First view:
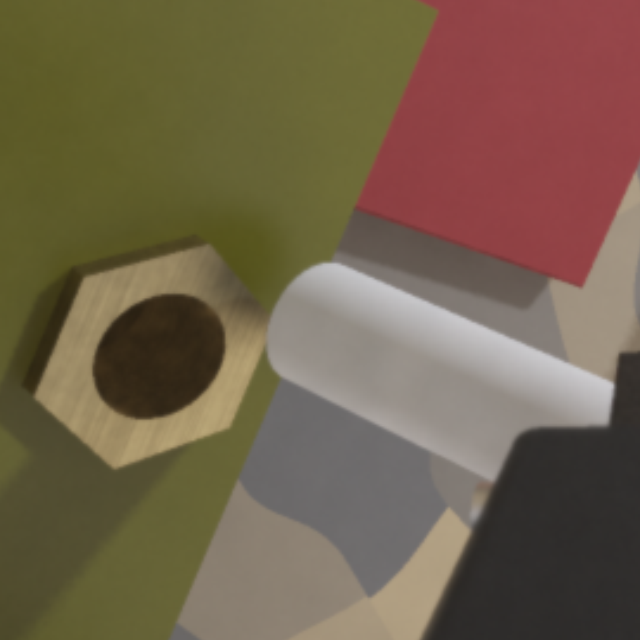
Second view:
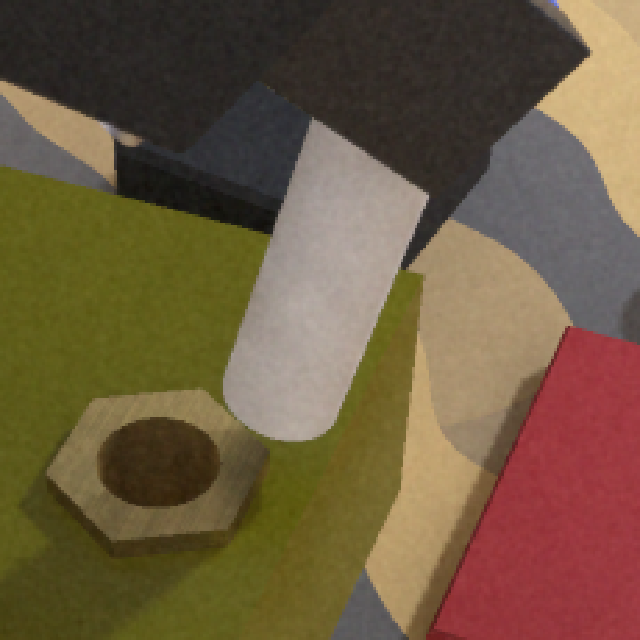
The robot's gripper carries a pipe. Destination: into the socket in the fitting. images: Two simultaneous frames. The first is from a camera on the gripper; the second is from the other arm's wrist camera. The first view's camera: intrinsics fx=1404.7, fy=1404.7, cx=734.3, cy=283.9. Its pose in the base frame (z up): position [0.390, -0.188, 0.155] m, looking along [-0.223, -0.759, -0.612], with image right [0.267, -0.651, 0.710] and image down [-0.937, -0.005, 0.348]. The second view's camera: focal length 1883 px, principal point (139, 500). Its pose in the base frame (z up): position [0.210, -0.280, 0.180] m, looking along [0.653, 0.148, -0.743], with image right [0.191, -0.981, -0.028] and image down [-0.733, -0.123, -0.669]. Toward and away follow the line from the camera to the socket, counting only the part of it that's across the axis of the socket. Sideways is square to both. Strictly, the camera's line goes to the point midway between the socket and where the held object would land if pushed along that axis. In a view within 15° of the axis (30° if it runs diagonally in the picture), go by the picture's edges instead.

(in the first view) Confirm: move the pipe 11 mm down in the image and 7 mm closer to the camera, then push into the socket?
No. Swing the pipe's tail end 8 degrees down in the image and 10 degrees closer to the camera, pivoting on its tip. Then make that move, and slide it straight in.
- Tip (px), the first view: (315, 322)
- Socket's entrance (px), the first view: (161, 357)
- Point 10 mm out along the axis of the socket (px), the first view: (213, 399)
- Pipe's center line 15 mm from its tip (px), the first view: (432, 376)
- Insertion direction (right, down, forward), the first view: [-0.71, -0.35, 0.61]
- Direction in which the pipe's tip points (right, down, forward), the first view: [-0.84, -0.32, 0.43]
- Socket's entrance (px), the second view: (158, 461)
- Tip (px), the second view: (280, 396)
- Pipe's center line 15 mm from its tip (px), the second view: (320, 289)
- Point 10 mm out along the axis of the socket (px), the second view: (156, 392)
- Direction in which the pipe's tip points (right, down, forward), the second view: [-0.20, 0.64, 0.74]
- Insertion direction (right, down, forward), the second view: [0.03, 0.67, 0.74]
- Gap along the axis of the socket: 6 mm
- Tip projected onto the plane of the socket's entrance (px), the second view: (278, 436)
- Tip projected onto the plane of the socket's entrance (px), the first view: (284, 300)
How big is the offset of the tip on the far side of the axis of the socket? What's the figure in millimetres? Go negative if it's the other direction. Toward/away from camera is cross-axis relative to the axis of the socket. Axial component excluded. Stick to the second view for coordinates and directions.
4
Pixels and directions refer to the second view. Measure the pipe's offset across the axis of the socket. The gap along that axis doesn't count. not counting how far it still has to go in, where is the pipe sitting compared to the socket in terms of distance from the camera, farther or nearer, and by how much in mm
farther, 4 mm
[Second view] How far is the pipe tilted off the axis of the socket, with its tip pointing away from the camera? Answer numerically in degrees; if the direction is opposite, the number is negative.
1
